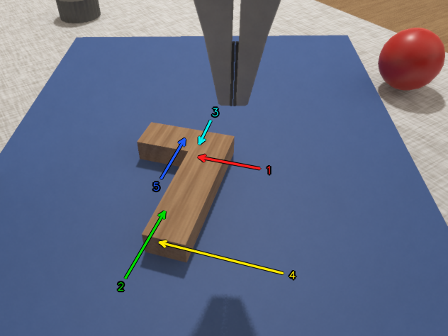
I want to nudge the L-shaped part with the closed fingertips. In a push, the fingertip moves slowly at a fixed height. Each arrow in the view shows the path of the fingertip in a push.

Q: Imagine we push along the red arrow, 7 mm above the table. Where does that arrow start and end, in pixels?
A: From (259, 168) to (199, 157)

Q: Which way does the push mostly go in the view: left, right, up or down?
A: left

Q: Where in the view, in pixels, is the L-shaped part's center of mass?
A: (186, 175)

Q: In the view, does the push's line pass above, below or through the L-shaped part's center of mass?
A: Above it

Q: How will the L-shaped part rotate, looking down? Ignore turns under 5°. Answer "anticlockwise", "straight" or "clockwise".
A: anticlockwise
